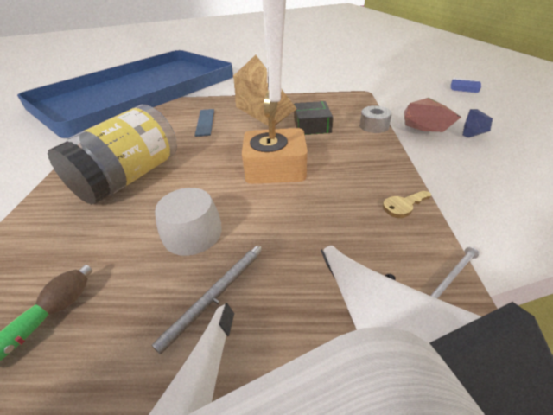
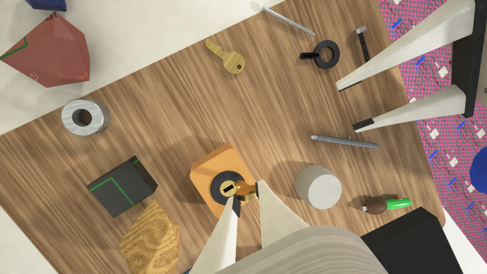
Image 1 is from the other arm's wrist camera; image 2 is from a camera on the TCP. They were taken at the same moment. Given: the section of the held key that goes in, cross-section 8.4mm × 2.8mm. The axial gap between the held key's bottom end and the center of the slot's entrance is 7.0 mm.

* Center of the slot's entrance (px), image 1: [268, 140]
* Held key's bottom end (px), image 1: [272, 138]
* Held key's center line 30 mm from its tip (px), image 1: [271, 103]
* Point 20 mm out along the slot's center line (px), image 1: [267, 117]
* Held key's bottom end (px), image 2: [236, 182]
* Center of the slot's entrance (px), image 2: [228, 188]
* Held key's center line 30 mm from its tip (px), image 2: [249, 192]
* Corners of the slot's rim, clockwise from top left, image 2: [222, 189], [232, 184], [234, 187], [224, 193]
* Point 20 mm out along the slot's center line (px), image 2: [231, 198]
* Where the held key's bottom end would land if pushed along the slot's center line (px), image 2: [235, 179]
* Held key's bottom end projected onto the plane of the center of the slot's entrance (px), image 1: [273, 146]
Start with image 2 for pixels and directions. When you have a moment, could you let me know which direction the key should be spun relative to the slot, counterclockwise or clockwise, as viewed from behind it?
Counterclockwise
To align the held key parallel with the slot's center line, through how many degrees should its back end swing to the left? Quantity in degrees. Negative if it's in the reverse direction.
10
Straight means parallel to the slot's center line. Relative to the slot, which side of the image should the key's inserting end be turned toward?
Right
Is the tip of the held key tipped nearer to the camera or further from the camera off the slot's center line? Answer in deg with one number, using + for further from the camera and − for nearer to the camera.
2
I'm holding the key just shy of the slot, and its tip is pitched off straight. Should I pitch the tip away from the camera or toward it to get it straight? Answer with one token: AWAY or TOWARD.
TOWARD
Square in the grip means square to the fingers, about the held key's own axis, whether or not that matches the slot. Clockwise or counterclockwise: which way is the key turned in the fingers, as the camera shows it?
clockwise
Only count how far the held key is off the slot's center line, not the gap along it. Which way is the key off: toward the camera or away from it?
Toward the camera, 5.3 mm.
